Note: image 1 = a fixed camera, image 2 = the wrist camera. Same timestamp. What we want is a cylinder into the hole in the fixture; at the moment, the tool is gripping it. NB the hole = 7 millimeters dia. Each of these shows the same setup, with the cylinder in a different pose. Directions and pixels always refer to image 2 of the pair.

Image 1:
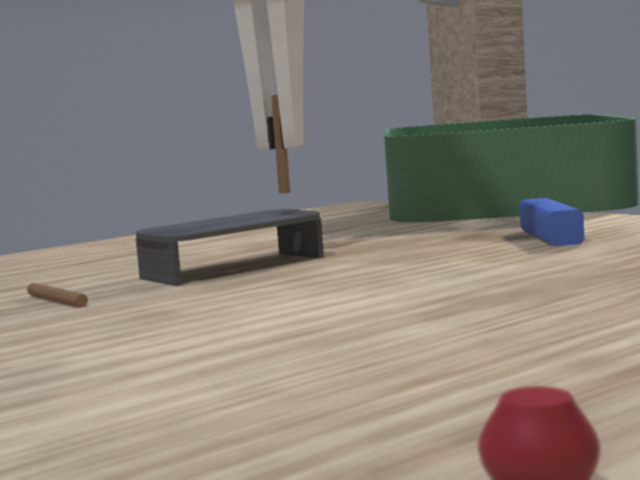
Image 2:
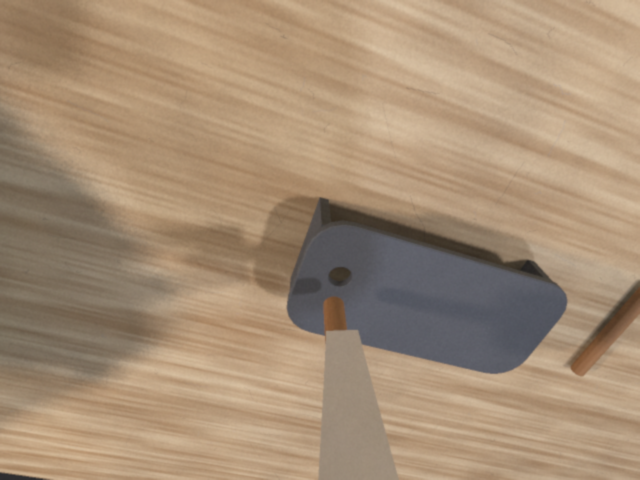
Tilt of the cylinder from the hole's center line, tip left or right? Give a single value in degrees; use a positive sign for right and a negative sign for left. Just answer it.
0.0
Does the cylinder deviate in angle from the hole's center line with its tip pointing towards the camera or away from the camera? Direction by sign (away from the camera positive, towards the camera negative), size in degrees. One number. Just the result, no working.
0.0

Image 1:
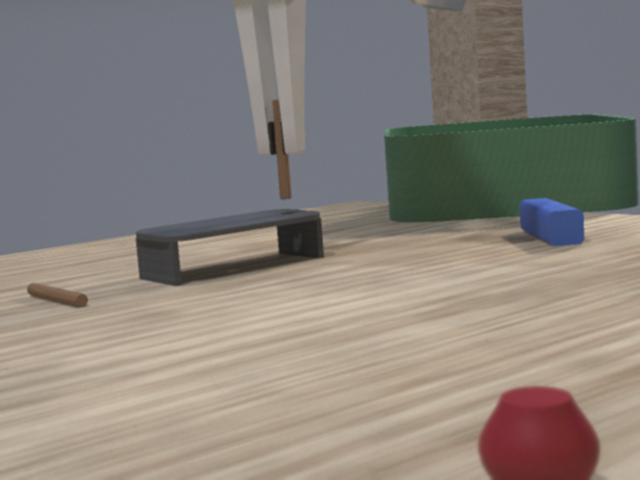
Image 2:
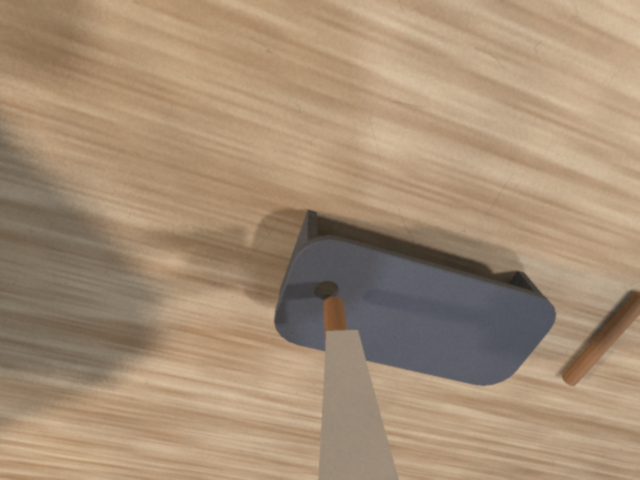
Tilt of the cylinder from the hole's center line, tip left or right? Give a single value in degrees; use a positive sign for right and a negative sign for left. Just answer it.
0.0
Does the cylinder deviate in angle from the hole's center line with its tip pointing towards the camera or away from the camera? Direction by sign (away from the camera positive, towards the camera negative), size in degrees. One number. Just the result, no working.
+0.1

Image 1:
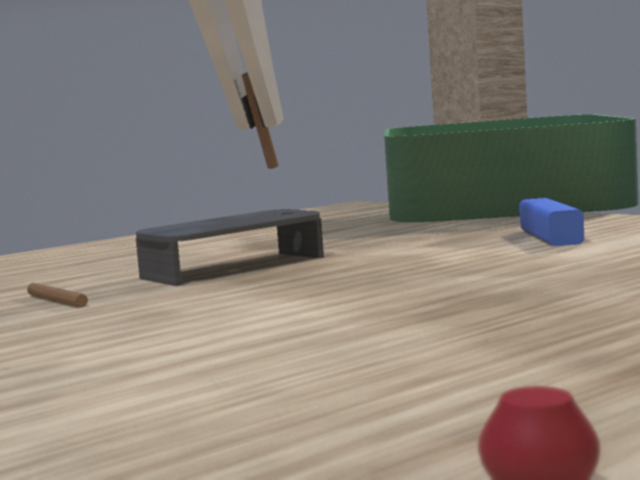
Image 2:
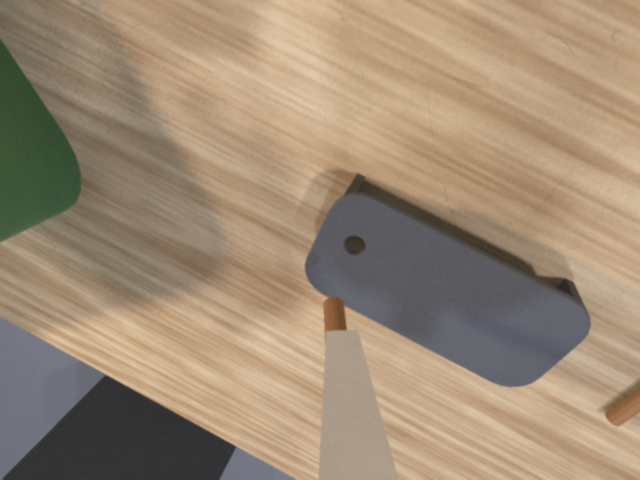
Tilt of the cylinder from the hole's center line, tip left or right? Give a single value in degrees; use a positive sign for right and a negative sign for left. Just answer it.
-17.4

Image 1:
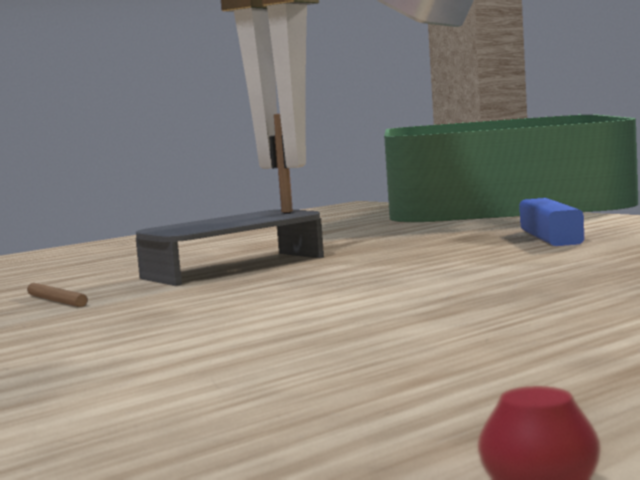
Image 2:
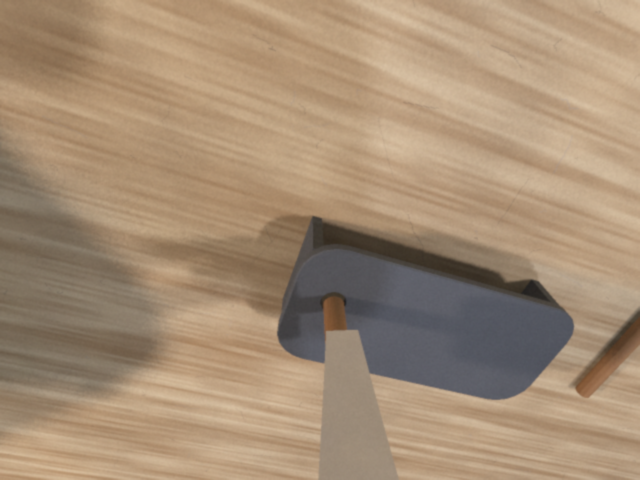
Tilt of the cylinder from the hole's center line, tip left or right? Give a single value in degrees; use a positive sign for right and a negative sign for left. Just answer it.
0.0
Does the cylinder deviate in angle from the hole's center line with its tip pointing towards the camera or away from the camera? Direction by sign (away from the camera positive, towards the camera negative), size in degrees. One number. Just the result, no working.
0.0

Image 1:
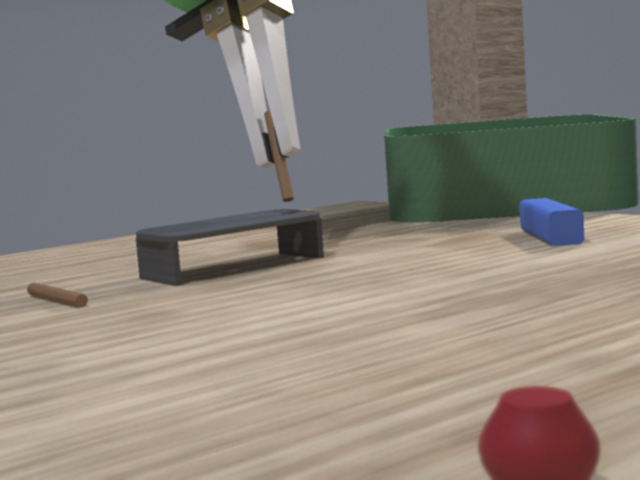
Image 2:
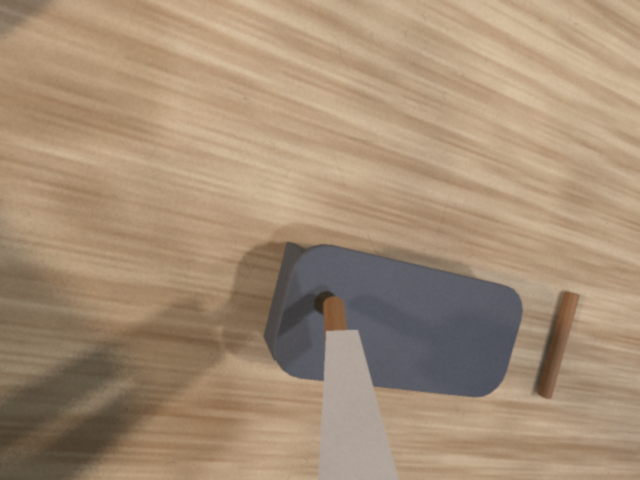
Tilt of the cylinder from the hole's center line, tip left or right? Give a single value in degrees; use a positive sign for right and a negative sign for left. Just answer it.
+14.6
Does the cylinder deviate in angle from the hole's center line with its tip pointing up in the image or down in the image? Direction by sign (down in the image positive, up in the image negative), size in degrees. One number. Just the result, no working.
-22.0

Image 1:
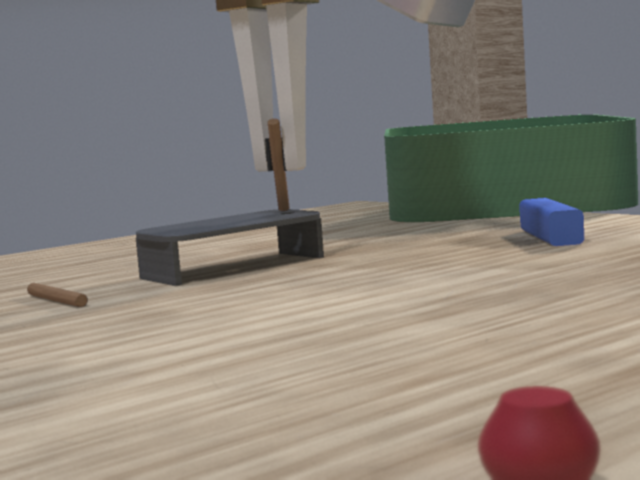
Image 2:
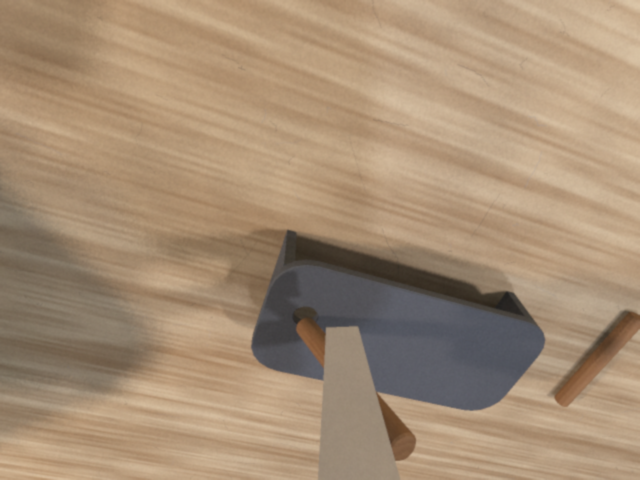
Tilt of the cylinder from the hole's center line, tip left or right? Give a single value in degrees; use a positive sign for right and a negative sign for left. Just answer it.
-21.1
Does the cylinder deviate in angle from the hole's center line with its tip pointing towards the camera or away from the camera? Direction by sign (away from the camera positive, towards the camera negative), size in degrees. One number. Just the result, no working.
+14.3
